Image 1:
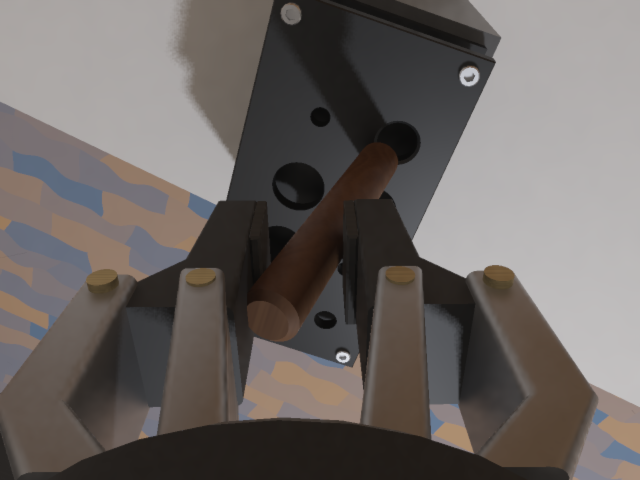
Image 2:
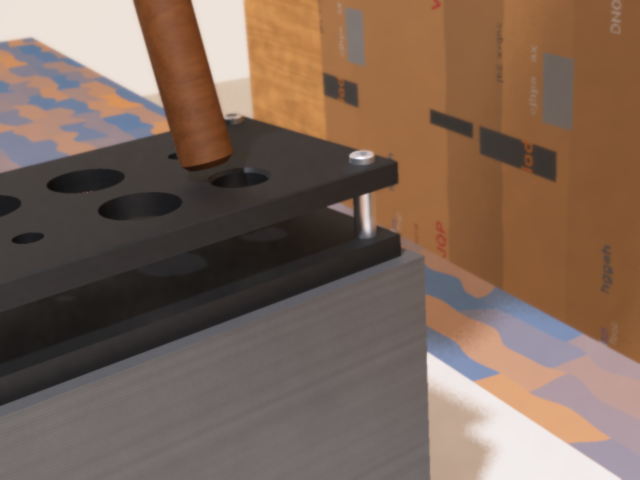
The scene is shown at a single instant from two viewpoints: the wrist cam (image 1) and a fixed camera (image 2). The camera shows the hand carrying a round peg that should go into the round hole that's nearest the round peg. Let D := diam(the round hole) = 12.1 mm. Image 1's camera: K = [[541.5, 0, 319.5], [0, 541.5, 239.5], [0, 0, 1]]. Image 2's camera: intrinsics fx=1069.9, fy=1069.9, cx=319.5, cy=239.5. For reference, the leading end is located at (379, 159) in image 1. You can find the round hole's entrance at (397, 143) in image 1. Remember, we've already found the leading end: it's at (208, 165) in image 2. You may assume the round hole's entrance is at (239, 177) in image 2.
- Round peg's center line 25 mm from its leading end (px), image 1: (355, 193)
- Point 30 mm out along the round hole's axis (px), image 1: (397, 185)
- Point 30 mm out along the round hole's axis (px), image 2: (226, 37)
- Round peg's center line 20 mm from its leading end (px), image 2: (182, 73)
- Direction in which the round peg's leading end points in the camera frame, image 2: [0.24, 0.94, 0.23]
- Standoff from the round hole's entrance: 3 mm
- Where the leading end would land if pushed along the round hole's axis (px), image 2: (210, 179)
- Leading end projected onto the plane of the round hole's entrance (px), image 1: (380, 155)

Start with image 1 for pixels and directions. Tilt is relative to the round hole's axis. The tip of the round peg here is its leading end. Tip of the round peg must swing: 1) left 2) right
1

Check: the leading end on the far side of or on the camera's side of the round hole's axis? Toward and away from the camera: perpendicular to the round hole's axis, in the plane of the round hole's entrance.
Far side

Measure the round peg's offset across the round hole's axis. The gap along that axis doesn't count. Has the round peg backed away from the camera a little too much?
Yes
